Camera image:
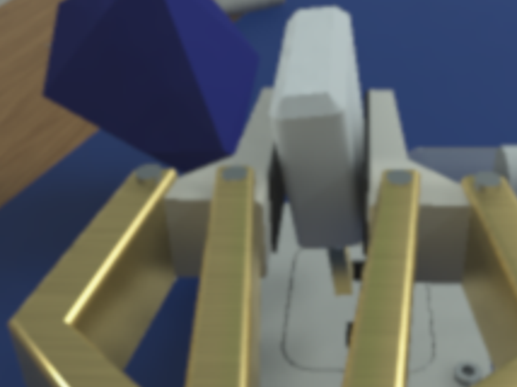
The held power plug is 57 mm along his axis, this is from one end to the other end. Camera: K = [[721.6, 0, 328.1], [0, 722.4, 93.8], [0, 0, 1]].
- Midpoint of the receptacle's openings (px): (358, 300)
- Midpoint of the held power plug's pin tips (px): (345, 252)
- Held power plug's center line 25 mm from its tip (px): (332, 170)
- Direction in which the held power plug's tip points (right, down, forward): [0.13, 0.84, 0.52]
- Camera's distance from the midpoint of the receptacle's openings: 18.6 cm
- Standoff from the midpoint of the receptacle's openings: 1.31 cm
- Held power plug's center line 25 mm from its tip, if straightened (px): (346, 165)
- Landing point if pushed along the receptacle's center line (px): (345, 293)
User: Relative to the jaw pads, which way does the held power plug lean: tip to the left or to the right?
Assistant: Right
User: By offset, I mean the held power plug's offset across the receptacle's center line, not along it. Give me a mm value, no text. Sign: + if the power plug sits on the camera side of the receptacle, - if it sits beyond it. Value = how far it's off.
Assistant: -2.6
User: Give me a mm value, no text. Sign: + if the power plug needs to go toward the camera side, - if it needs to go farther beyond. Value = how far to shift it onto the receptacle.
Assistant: 2.6
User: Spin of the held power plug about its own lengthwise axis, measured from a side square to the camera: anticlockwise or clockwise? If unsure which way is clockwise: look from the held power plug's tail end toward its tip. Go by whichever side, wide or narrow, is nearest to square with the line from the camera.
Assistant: Clockwise
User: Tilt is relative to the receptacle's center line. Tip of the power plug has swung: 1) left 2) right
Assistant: 2
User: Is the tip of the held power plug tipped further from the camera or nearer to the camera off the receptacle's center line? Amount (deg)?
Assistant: 4° further
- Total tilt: 8°
